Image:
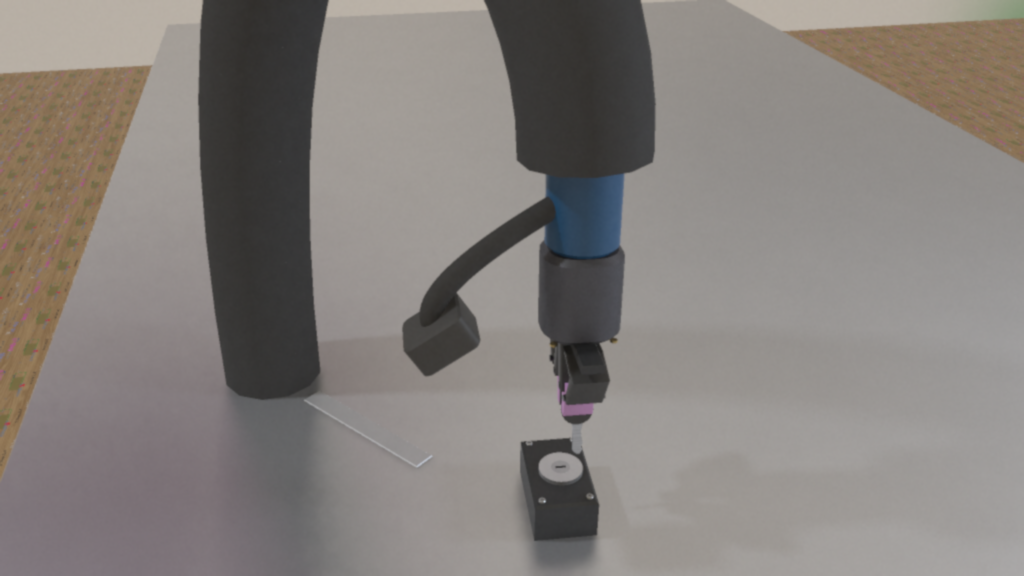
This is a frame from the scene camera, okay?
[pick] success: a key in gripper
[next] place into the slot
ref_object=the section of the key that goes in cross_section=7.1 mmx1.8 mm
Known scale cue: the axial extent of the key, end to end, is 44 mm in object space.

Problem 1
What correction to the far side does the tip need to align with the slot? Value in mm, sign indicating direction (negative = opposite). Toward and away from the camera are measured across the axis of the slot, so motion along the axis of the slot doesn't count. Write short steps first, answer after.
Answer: Tip at (577, 452), slot at (560, 466)
Gap along the axis ≈ 16.6 mm
Pushed straight in, it lands at (576, 471)
Its miss has a component of 4.0 px to the near side
Scale that way ≈ 0.98 px/mm
Offset = 4.0 / 0.98 = 4.1 mm
So: 4.1
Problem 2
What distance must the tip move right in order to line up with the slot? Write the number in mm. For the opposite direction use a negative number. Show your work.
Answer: Tip at (577, 452), slot at (560, 466)
Gap along the axis ≈ 16.6 mm
Pushed straight in, it lands at (576, 471)
Its miss has a component of 16.1 px right
Scale that way ≈ 1.47 px/mm
Offset = 16.1 / 1.47 = 11.0 mm
So: -11.0
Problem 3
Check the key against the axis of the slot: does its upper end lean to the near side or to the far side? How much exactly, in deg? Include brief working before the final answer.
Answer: If it were straight, the key would be seen about 50° from end-on
It's seen about 60° from end-on
Its upper end leans 60 - 50 = 10° to the far side, so its tip points to the near side
So: Far side, 10°
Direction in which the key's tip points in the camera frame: [0.03, 0.94, 0.35]
